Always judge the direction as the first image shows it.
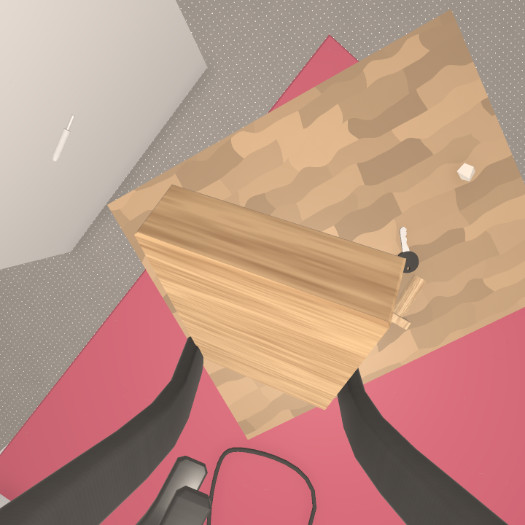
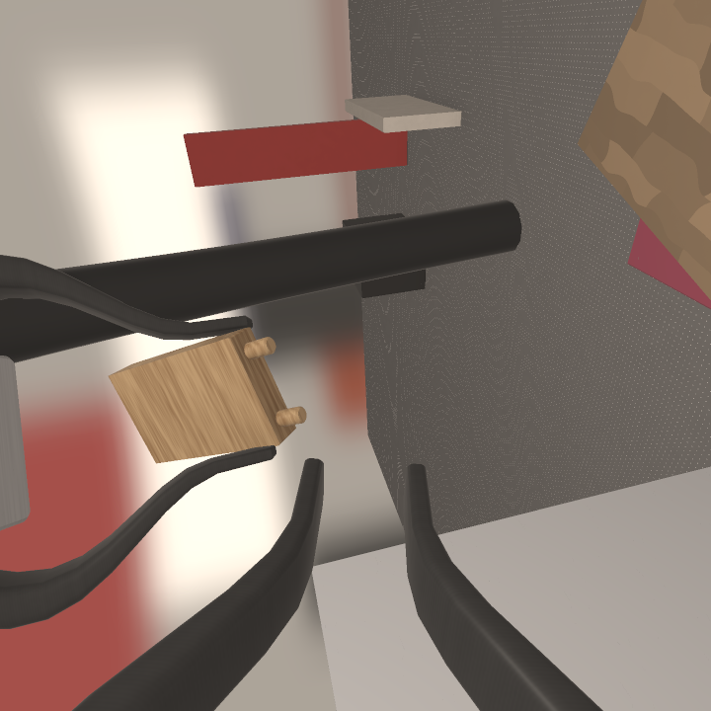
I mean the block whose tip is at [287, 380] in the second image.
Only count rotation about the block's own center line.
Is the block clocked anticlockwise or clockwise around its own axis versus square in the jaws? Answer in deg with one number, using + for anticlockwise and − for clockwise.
-19.5

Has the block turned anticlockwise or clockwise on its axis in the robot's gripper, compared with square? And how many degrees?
19.5 degrees clockwise
